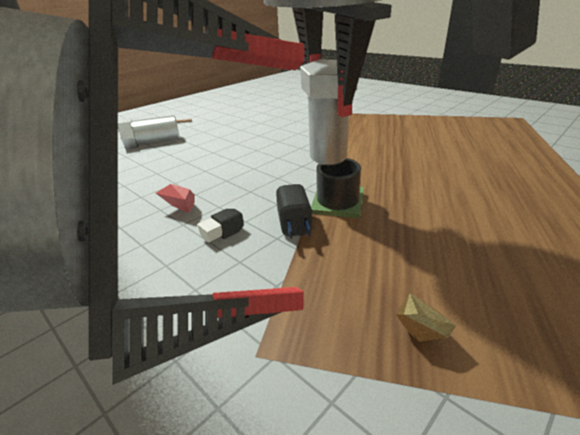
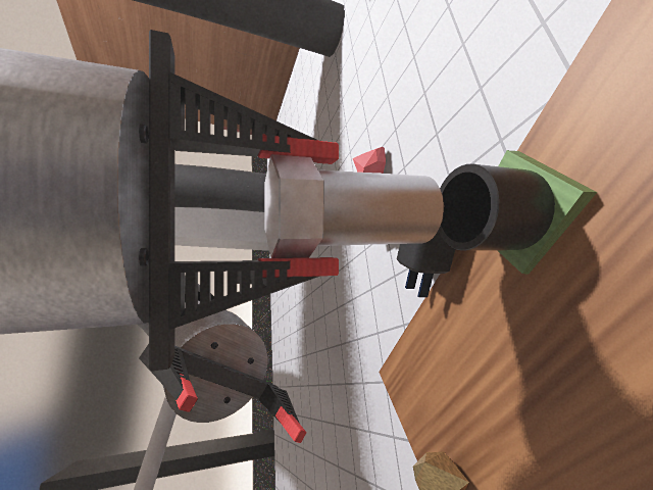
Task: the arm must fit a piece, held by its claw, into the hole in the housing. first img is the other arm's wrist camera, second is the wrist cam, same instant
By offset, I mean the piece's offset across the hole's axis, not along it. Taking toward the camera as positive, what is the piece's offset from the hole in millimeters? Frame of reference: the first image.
4.8 mm

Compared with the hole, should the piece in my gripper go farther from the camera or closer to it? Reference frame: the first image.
It should go farther from the camera.

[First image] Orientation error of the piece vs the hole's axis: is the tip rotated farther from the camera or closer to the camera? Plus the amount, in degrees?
farther, 1°

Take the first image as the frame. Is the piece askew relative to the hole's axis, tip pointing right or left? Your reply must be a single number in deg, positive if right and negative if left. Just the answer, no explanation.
0

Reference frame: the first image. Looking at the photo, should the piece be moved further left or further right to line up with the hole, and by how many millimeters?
Further right, 7.9 mm

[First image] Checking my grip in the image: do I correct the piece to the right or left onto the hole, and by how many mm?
Right, 7.9 mm
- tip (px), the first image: x=328, y=156
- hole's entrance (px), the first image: x=338, y=167
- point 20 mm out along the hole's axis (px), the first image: x=339, y=144
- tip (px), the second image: x=424, y=209
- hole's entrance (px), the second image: x=462, y=207
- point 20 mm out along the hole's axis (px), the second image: x=421, y=205
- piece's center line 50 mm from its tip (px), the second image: x=313, y=208
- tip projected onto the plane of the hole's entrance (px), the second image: x=446, y=210
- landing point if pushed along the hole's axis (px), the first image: x=328, y=170

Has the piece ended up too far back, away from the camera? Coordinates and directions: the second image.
Yes

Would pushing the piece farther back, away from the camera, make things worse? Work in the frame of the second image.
Yes
